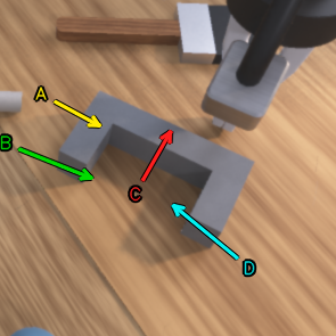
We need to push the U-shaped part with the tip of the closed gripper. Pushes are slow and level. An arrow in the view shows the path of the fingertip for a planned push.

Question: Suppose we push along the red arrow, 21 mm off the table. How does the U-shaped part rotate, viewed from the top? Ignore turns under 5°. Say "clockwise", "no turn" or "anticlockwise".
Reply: no turn
